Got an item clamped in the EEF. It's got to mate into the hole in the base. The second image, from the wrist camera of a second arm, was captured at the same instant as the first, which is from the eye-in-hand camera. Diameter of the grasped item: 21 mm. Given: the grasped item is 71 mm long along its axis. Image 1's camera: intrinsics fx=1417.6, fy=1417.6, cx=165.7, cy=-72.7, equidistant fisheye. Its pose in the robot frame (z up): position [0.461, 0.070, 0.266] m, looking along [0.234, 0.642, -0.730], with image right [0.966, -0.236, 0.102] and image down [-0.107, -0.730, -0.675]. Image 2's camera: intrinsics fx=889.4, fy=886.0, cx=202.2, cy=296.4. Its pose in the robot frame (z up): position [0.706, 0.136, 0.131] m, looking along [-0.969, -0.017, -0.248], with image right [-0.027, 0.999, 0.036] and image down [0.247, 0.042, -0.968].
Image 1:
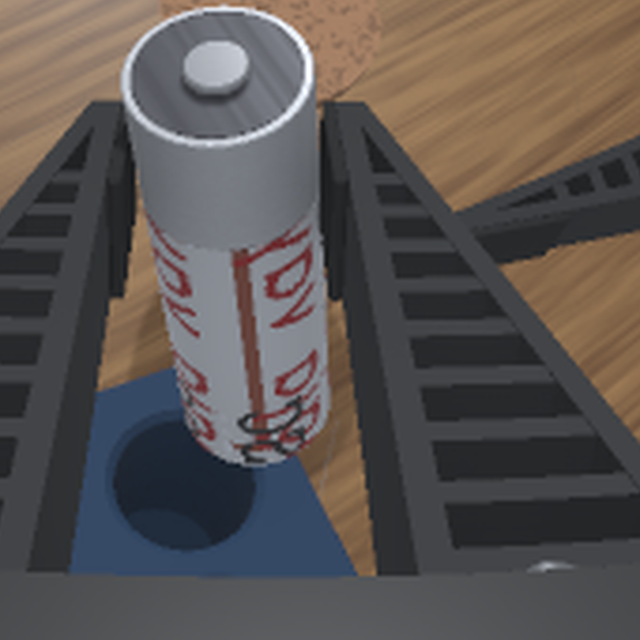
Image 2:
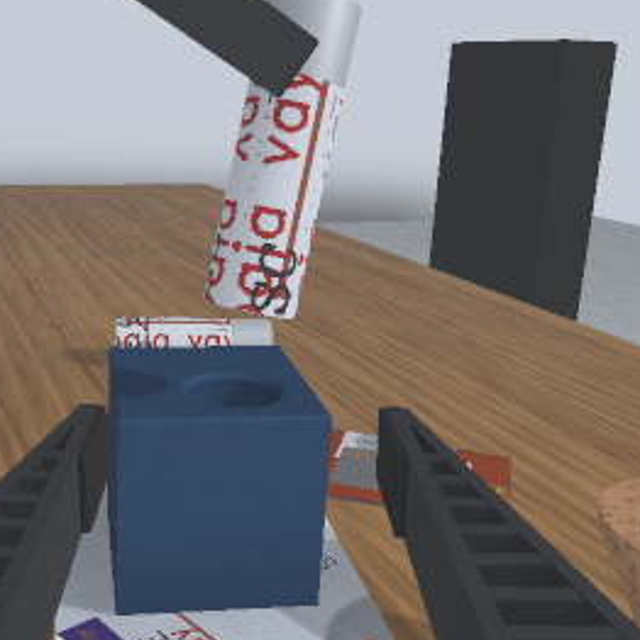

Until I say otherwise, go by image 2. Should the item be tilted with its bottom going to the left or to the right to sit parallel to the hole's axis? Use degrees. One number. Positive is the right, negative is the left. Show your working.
Bottom at (248, 309)
50 mm back along its center line: (295, 90)
If it were straight, that would be at (259, 83)
The difference has a component of 37.0 px to the right
At about 4.63 px/mm, that's 37.0 / 4.63 = 8.0 mm
Its upper end leans asin(8.0 / 50) = 9° that way, so its bottom points to the left
=> 9
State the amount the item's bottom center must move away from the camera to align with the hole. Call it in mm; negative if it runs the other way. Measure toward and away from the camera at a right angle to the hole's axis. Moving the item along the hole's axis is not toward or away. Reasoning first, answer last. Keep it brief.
Image 2: bottom at (248, 309), hole at (233, 388)
Image 1: bottom at (256, 402), hole at (185, 481)
Let g be the gap along the axis, d the offset away from image 2's camera, and s the offset to the right in image 2
s ≈ 2.5 mm
In image 2 it looks 17.9 mm out along the axis: 0.94 g + 0.35 d = 17.9
In image 1 it looks 6.1 mm across the axis (right is positive): -0.87 d - 0.49 s = 6.1
Solving: g = 22.2 mm, d = -8.4 mm
=> 8.4
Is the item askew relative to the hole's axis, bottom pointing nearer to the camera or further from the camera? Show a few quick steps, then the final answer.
If it were straight, the item would be seen about 75° from end-on
It's seen about 86° from end-on
Its upper end leans 86 - 75 = 11° further from the camera, so its bottom points nearer to the camera
=> Nearer
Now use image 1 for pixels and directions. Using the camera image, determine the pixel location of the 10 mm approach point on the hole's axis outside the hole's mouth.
(193, 458)
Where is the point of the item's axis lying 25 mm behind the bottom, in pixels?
(245, 307)
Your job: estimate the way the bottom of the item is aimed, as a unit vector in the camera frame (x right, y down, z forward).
[0.11, 0.76, 0.64]
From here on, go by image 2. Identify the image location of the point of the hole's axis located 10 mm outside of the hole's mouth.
(235, 349)
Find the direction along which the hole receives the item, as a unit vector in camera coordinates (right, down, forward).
[-0.04, 0.97, 0.25]
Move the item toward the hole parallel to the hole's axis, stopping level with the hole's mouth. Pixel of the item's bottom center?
(243, 401)
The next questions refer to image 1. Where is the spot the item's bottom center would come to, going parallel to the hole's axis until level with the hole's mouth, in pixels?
(234, 458)
